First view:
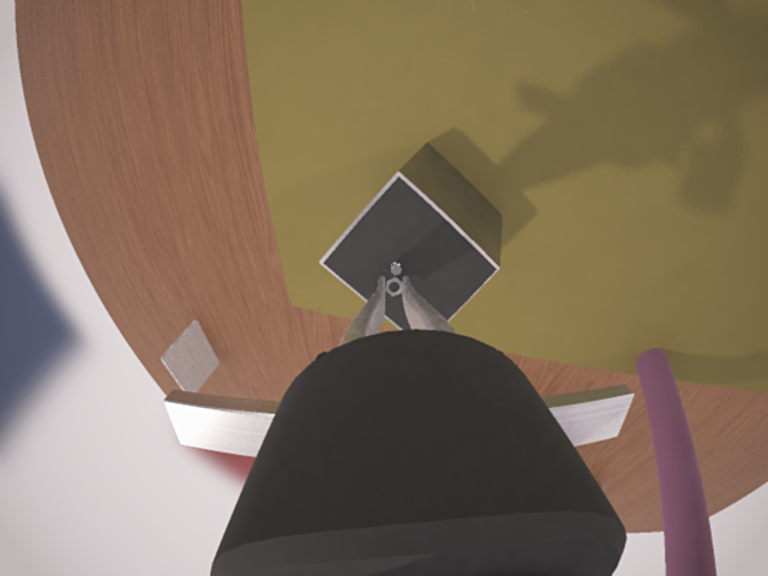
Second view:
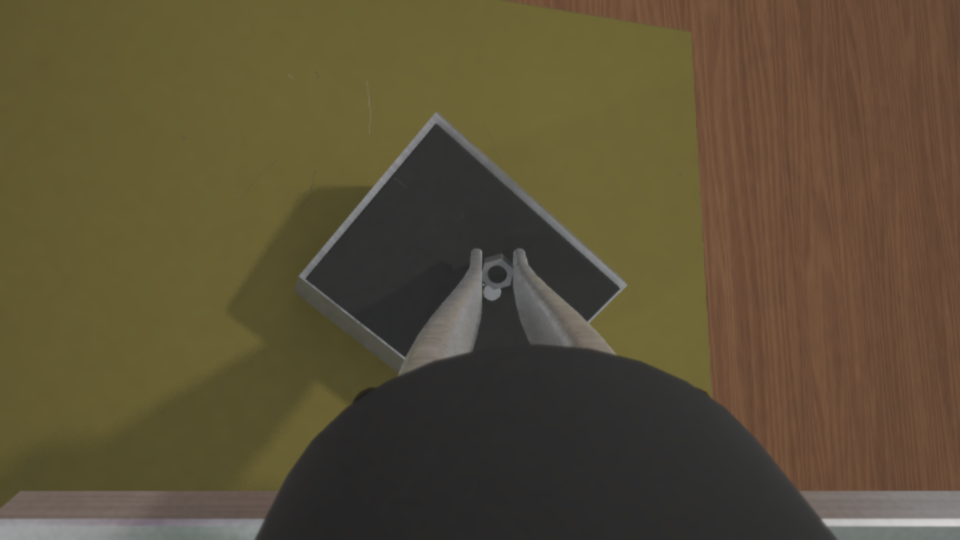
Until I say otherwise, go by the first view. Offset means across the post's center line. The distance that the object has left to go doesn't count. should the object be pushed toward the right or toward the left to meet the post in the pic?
toward the right

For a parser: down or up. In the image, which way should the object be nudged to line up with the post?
up

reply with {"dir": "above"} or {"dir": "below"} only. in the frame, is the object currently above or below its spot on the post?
{"dir": "below"}

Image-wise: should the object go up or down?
Up
